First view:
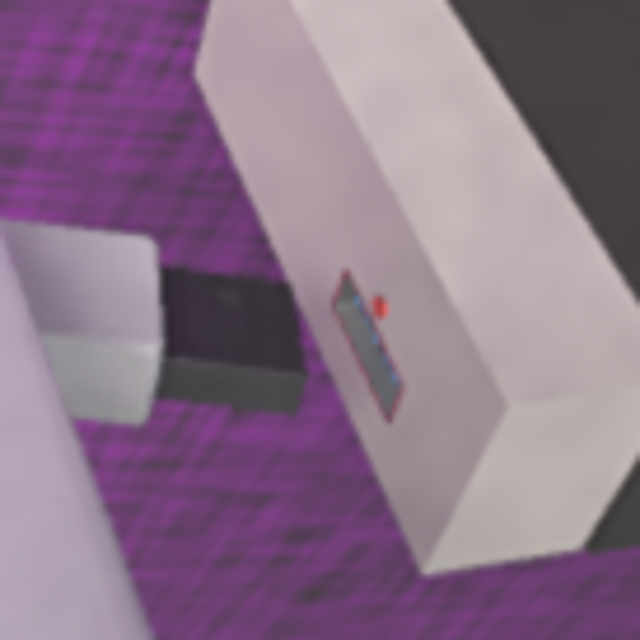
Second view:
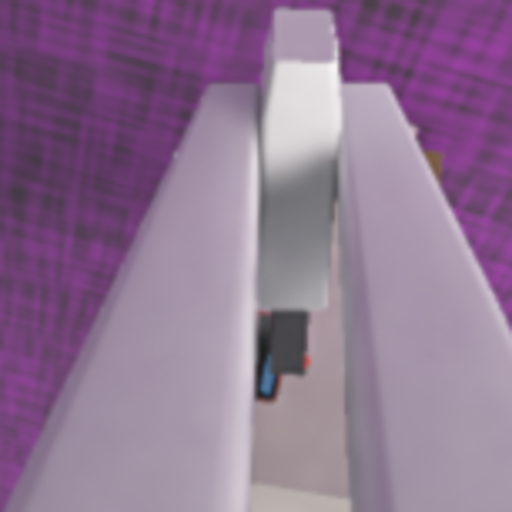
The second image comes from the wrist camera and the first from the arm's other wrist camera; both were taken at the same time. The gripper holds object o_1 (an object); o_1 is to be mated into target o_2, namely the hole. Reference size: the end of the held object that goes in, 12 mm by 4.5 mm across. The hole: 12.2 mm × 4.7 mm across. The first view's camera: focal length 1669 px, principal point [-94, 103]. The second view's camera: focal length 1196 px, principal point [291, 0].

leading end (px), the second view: [287, 341]
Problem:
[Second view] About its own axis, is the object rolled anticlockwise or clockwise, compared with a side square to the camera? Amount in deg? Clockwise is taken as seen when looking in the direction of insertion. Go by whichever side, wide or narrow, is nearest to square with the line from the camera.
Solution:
anticlockwise, 2°
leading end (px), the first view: [294, 347]
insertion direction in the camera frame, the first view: [0.98, -0.10, 0.17]
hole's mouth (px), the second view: [265, 355]
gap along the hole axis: 8.2 mm
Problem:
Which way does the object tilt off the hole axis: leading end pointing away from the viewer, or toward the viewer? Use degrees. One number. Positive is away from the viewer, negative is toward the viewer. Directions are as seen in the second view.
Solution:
-16
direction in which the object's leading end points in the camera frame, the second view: [-0.04, 0.88, 0.48]
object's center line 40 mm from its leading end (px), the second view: [301, 79]
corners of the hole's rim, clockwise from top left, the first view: [346, 272], [402, 386], [388, 419], [334, 306]
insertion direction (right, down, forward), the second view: [0.04, 0.71, 0.70]
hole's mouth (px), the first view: [367, 344]
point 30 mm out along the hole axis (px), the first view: [30, 391]
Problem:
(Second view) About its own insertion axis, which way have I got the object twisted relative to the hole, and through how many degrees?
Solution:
Counterclockwise, through 11 degrees.
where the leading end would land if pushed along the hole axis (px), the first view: [386, 334]
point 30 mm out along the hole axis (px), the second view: [251, 228]
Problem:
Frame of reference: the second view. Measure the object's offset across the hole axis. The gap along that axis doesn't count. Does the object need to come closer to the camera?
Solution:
No.
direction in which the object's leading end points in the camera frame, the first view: [0.99, 0.12, -0.02]
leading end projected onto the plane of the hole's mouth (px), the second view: [290, 372]
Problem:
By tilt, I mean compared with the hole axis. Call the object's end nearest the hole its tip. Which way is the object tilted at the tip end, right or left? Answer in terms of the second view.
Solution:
Left
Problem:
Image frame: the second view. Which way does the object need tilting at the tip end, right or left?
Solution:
Right
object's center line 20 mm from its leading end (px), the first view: [55, 317]
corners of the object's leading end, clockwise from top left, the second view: [270, 308], [304, 309], [305, 377], [269, 376]
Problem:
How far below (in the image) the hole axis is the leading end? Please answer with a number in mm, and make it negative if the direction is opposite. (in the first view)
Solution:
-0.6
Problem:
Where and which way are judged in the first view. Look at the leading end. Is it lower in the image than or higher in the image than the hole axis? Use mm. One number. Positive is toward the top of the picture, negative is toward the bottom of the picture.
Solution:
0.6
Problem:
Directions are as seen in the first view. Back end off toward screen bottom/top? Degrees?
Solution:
Toward screen top, 15°
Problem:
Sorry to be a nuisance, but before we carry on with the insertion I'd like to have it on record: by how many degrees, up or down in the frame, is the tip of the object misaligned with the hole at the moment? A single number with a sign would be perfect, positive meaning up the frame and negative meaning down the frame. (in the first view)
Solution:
-15°
